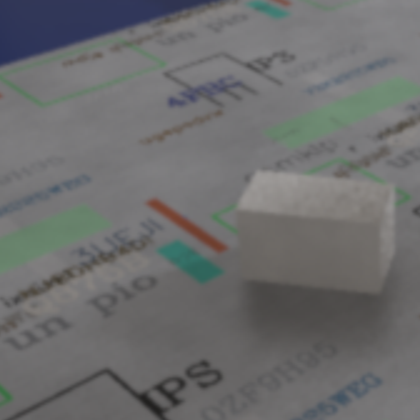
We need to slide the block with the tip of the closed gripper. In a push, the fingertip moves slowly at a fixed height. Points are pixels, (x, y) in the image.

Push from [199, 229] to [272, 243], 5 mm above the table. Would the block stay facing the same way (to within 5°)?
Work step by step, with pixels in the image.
In the image, it goes mostly right.
The center of mass is at [317, 231]. Projected to the push's height, it's at [318, 253].
The push's line passes through the center of mass.
Pushing right, through the center of mass, slides it with almost no turn.
Answer: Yes
